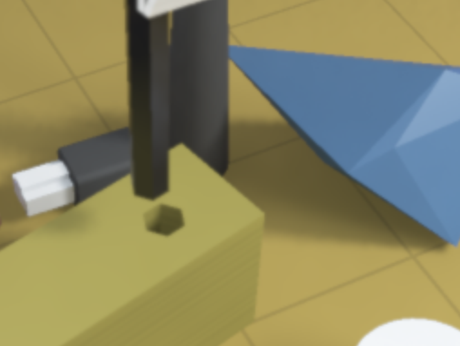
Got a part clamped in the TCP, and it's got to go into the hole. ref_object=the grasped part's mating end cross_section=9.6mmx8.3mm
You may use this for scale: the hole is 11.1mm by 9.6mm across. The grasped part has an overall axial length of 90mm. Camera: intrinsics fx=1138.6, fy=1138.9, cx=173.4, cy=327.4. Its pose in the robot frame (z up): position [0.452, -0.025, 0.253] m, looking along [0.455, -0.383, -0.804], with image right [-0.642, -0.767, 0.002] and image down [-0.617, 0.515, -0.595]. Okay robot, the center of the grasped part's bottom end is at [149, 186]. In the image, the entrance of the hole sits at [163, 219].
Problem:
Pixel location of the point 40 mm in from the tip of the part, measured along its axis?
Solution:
[147, 50]
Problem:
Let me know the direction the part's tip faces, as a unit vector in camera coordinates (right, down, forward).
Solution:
[0.00, 0.60, 0.80]
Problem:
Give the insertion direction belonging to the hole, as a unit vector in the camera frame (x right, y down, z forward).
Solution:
[0.00, 0.59, 0.80]
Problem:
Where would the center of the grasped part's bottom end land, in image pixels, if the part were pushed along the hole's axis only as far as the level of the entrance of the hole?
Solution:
[150, 226]
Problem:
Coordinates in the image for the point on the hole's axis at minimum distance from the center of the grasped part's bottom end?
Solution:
[163, 179]
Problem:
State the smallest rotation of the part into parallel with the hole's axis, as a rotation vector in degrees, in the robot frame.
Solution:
[0, 0, 0]
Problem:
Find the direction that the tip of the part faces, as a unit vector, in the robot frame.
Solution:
[0.00, 0.01, -1.00]
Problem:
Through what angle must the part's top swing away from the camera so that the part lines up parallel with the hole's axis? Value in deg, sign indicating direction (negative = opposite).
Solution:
0
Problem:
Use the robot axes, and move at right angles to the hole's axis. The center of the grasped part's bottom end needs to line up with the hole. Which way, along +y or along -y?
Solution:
-y
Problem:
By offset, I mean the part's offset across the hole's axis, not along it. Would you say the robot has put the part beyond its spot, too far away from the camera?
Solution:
No
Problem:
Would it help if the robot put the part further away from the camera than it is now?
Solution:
Yes
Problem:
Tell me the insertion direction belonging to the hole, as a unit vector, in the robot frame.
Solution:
[0.00, 0.00, -1.00]
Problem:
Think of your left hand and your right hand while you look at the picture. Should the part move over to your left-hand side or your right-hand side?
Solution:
It should move over to the right-hand side.
